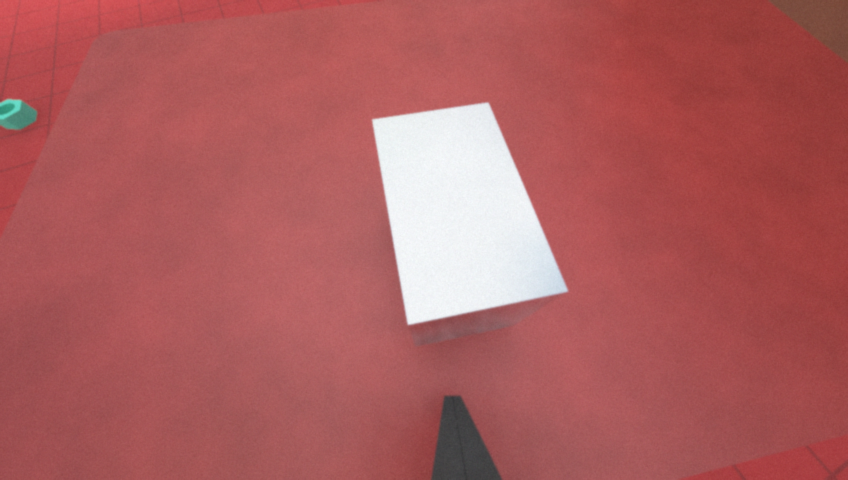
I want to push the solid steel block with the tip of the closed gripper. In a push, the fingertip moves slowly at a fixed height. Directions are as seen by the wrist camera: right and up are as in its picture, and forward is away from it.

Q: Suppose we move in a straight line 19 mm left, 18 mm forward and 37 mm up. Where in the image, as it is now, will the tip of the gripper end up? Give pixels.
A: [410, 309]

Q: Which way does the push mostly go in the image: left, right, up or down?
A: up

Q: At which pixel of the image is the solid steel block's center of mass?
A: [449, 232]

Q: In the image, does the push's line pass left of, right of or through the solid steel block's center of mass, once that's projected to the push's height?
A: Left of it

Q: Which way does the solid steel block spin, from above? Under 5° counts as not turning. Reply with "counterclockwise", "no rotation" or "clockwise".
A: clockwise
